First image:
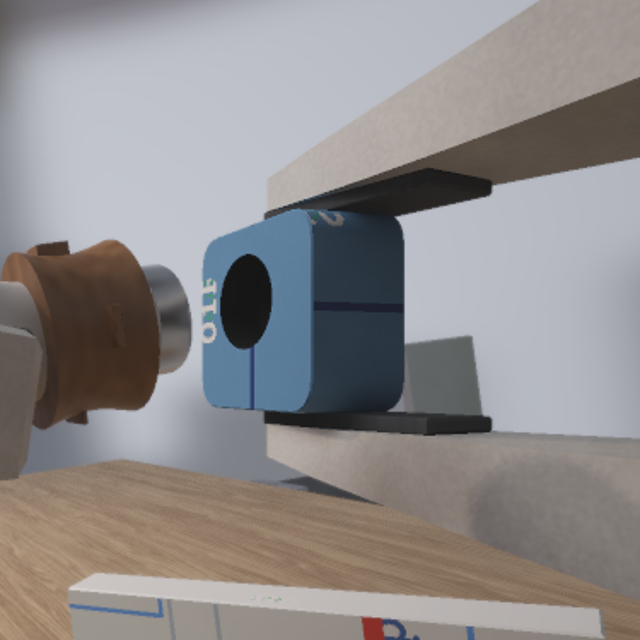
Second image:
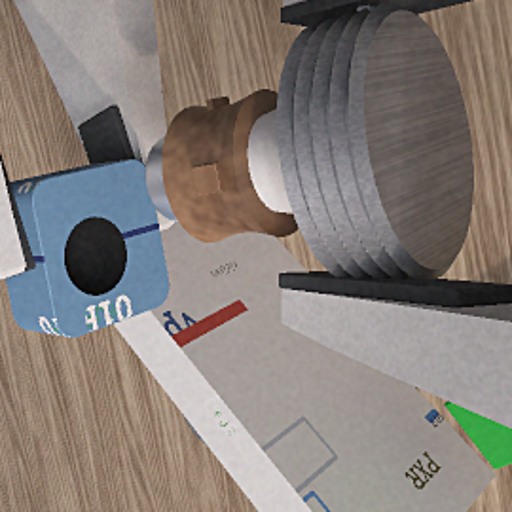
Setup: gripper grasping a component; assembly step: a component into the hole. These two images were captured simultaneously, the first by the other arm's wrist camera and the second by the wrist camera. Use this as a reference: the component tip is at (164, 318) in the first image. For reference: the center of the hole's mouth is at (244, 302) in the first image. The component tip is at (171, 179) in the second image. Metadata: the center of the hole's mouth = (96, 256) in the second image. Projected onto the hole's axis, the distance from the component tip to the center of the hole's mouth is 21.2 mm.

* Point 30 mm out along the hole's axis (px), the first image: (75, 297)
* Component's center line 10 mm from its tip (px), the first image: (100, 329)
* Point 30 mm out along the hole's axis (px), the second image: (203, 258)
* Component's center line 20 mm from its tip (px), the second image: (269, 163)
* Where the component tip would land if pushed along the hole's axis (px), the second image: (100, 186)
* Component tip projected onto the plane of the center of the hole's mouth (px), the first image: (294, 320)
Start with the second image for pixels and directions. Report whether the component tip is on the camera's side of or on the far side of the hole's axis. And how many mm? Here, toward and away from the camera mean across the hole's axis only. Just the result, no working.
1.7 mm to the far side
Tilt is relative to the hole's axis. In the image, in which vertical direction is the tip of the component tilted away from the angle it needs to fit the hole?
Down
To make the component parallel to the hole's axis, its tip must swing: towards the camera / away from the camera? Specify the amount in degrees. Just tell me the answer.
10° away
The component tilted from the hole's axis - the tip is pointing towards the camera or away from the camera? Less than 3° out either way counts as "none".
Towards
